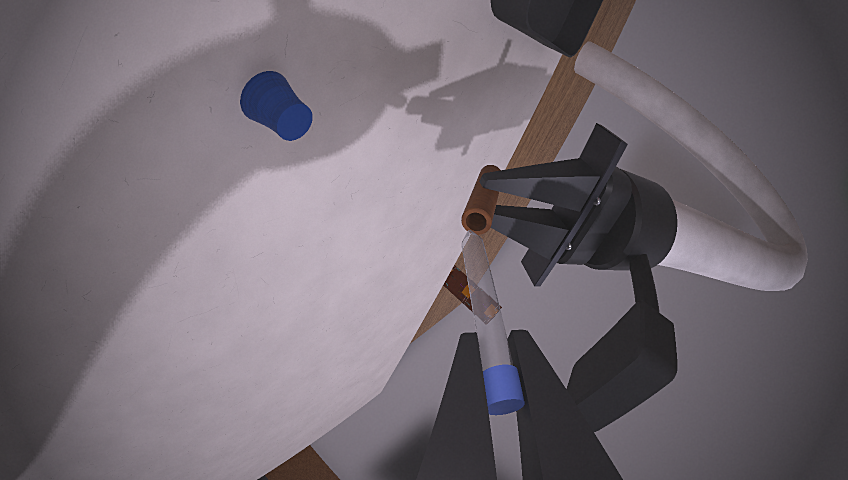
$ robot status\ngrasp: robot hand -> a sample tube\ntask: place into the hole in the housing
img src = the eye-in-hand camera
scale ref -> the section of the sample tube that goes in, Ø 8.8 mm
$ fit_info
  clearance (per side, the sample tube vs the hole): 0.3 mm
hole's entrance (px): (476, 222)
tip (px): (469, 232)
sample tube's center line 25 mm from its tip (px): (478, 274)
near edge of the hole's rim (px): (479, 213)
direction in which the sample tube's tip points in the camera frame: [-0.02, -0.61, 0.79]
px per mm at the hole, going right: 2.3
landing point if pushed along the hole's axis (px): (474, 219)
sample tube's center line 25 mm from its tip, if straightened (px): (456, 268)

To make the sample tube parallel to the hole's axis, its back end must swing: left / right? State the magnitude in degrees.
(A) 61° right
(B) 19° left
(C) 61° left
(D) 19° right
B

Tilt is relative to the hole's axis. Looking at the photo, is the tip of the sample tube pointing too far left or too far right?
It's pointing too far left.

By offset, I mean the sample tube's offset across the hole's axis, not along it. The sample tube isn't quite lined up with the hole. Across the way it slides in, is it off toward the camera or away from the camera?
toward

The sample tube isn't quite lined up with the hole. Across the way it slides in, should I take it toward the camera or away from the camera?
away
